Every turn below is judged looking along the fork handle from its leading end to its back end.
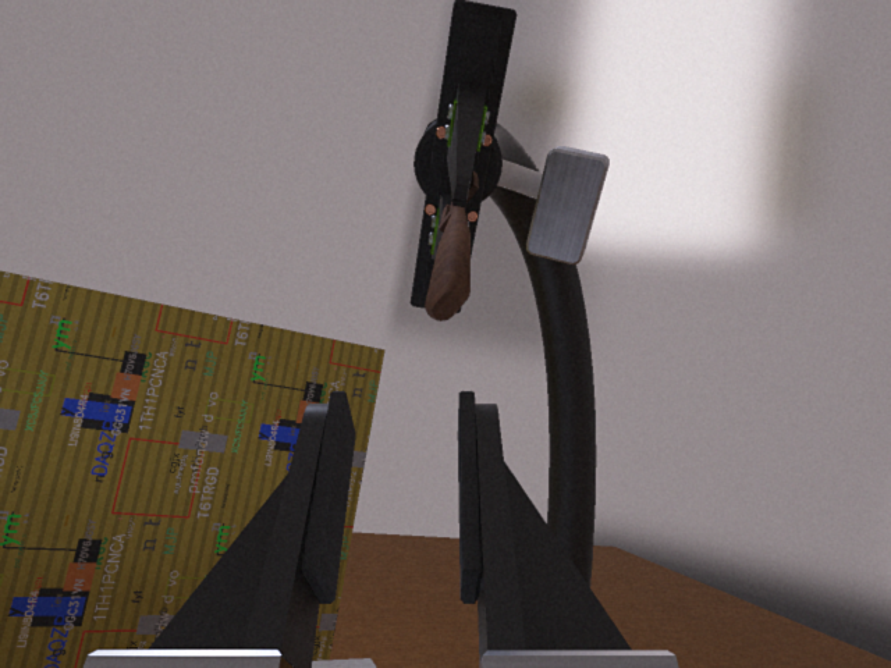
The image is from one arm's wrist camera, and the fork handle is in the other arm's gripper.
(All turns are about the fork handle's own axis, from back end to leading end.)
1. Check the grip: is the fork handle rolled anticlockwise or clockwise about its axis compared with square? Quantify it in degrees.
28.9° clockwise
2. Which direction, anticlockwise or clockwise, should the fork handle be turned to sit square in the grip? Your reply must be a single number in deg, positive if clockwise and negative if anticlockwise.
-28.9
